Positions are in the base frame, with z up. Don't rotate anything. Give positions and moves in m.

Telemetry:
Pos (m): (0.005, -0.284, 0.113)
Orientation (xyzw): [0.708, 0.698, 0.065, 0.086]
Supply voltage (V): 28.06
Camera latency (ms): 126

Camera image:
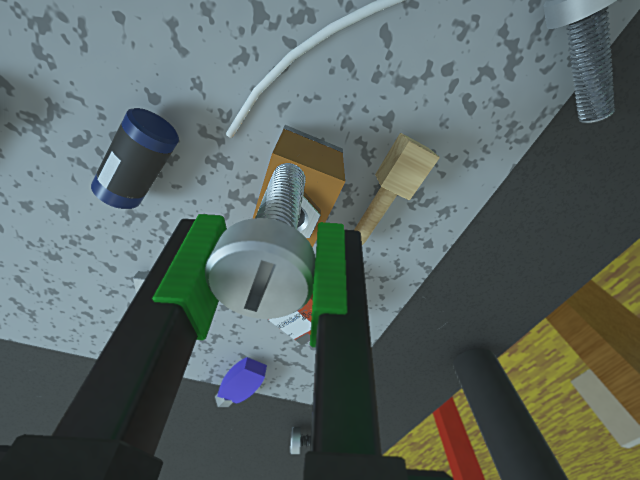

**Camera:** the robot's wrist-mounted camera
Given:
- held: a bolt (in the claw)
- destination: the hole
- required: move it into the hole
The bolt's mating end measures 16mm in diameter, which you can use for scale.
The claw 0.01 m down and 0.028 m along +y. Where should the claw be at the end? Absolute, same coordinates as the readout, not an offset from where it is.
(0.005, -0.256, 0.103)
